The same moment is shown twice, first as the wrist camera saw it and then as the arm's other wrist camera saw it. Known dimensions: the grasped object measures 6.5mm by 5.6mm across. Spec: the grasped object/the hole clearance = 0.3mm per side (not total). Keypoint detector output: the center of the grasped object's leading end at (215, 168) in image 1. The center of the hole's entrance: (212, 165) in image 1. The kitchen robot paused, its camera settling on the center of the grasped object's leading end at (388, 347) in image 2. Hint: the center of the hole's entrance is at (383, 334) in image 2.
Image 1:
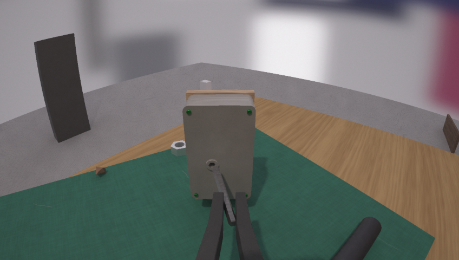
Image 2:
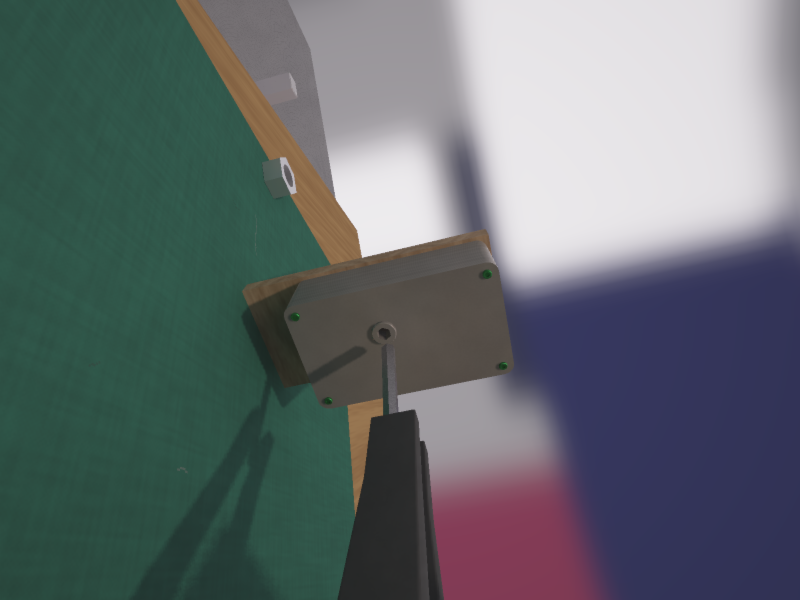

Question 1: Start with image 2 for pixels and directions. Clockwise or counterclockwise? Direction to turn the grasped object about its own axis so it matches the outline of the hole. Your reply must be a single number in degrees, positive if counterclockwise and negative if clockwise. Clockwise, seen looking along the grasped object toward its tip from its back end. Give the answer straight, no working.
0
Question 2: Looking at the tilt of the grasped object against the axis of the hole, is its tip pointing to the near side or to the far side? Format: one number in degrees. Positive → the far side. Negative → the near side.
-12
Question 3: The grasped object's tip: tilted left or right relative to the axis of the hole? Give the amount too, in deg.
left, 4°
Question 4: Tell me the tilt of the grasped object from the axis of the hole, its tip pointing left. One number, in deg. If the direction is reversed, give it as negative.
4
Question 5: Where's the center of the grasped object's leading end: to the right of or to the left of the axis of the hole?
right
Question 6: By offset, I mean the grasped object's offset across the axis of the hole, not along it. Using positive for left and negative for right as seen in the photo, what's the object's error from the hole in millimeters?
-2.4 mm
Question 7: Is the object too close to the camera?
No.
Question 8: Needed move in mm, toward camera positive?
3.0 mm
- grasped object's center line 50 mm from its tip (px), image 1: (227, 206)
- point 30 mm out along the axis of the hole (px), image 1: (210, 185)
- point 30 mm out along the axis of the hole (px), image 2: (381, 370)
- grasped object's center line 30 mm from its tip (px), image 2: (390, 399)
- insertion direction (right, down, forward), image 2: [0.00, -0.44, 0.90]
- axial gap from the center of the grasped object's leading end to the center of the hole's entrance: 7.4 mm
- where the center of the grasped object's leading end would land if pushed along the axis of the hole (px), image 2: (388, 339)
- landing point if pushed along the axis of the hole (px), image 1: (215, 164)
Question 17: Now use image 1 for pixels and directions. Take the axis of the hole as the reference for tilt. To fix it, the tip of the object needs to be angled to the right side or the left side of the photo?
It needs to be angled to the right side.
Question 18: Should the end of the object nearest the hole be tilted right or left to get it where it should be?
right
